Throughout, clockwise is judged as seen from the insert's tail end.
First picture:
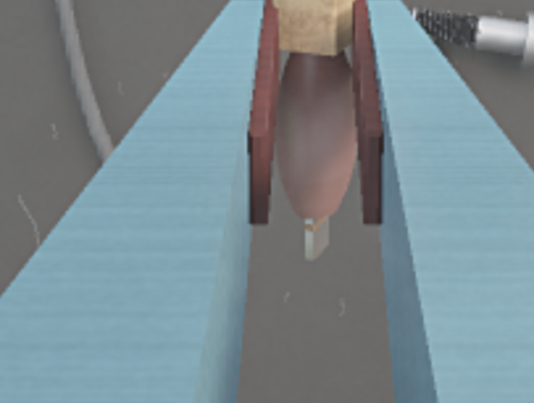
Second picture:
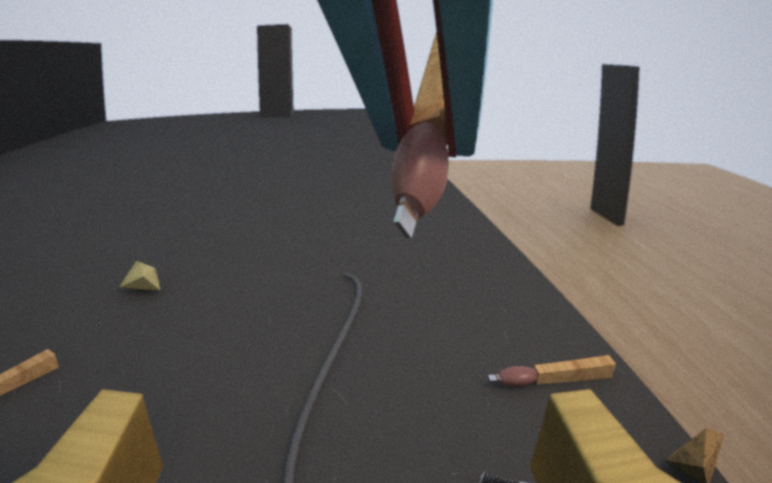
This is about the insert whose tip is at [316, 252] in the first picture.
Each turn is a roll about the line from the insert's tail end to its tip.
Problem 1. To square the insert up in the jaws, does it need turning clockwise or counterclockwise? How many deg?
Counterclockwise, 23°
